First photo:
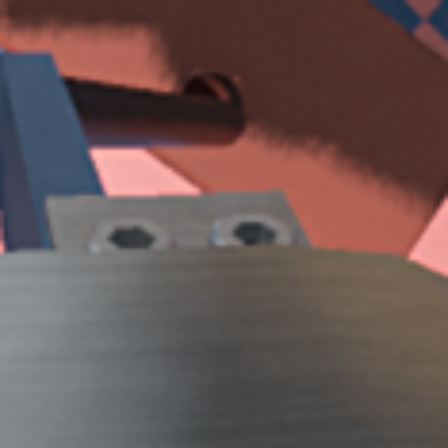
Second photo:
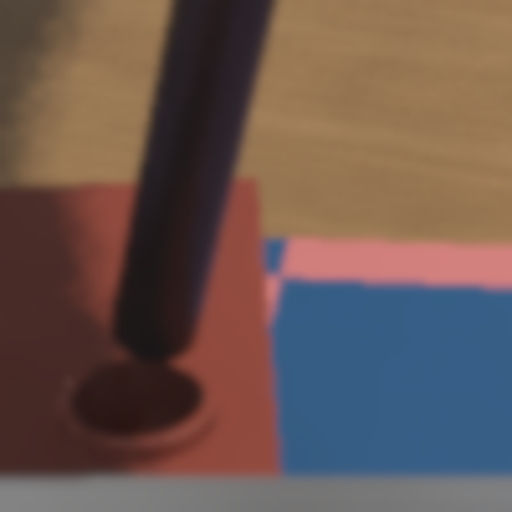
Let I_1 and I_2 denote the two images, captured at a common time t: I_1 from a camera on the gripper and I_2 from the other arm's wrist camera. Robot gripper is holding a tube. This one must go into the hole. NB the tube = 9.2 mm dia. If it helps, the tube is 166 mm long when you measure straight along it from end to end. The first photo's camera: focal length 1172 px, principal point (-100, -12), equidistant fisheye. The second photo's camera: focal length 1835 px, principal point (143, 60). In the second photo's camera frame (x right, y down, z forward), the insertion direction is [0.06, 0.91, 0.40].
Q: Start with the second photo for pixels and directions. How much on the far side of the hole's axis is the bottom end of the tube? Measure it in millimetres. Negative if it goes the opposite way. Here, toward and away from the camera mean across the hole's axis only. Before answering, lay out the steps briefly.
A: Tip at (153, 328), hole at (138, 397)
Gap along the axis ≈ 6.2 mm
Pushed straight in, it lands at (156, 377)
Its miss has a component of 18.4 px farther from the camera
Scale that way ≈ 5.4 px/mm
Offset = 18.4 / 5.4 = 3.4 mm
=> +3.4
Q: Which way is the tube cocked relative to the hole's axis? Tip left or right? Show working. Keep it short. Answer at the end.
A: Tip at (153, 328)
30 mm back along its center line: (197, 121)
If it were straight, that would be at (135, 64)
The difference has a component of 55.9 px right
At about 10.59 px/mm, that's 55.9 / 10.59 = 5.3 mm
Its rear end leans asin(5.3 / 30) = 10° that way, so its tip points left
=> Left
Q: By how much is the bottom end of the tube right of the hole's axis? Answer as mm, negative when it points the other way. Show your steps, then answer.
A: Tip at (153, 328), hole at (138, 397)
Gap along the axis ≈ 6.2 mm
Pushed straight in, it lands at (156, 377)
Its miss has a component of 20.1 px right
Scale that way ≈ 9.65 px/mm
Offset = 20.1 / 9.65 = 2.1 mm
=> +2.1
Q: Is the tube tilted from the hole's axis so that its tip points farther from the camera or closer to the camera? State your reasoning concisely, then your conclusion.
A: If it were straight, the tube would be seen about 58° from end-on
It's seen about 40° from end-on
Its rear end leans 58 - 40 = 18° closer to the camera, so its tip points farther from the camera
=> Farther
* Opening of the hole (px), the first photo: (209, 106)
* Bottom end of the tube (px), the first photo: (222, 123)
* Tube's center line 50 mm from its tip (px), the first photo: (152, 118)
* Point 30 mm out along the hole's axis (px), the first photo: (232, 103)
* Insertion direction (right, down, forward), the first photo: [0.13, 0.11, 0.99]
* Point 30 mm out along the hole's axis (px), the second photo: (119, 138)
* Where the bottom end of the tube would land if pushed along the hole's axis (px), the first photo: (218, 123)
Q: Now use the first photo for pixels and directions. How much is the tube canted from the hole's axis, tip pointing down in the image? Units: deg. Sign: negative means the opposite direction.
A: +1
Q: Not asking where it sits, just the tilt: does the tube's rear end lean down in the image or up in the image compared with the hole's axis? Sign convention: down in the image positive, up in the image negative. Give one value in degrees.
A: -1
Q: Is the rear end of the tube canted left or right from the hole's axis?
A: Left
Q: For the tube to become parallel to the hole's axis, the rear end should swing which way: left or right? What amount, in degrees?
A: Right, 21°
